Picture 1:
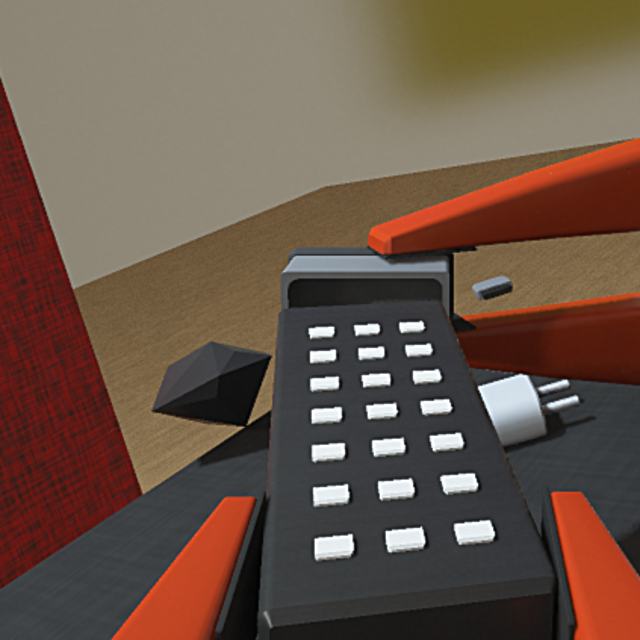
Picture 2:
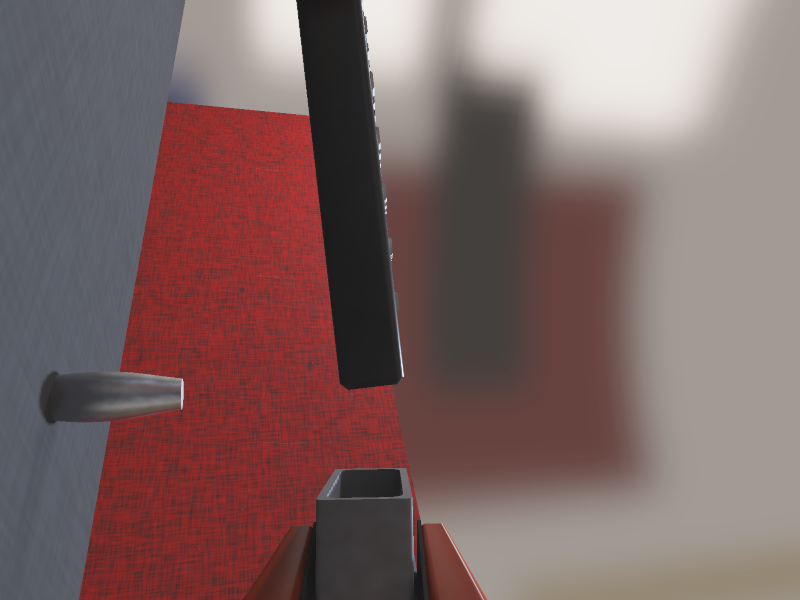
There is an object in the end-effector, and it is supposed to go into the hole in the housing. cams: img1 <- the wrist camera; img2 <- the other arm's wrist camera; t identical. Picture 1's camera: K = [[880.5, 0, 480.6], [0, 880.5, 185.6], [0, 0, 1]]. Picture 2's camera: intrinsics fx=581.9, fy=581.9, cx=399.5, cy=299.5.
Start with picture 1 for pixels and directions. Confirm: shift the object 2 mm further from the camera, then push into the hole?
No. Tilt the object's rear end 10° to the left and 3° nearer to the camera, pivoting on its tip. Then make that move, and push it straight in.
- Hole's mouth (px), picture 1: (365, 307)
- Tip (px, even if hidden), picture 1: (362, 329)
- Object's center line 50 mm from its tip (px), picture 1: (380, 438)
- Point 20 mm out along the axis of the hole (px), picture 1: (358, 330)
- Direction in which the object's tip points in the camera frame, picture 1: [-0.19, -0.24, 0.95]
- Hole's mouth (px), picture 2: (368, 481)
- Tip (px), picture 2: (374, 375)
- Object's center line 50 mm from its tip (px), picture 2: (350, 165)
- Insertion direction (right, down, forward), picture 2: [0.01, 0.99, -0.15]
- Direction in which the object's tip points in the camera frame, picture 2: [0.11, 0.99, 0.00]
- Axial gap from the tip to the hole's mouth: 24 mm
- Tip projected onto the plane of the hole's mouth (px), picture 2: (374, 482)
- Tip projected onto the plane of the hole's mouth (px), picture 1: (370, 301)

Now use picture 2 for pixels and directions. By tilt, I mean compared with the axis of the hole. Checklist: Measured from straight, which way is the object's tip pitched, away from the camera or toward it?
The tip is pitched 8° away from the camera.

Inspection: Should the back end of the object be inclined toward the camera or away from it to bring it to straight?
The back end should be inclined 8° away from the camera.
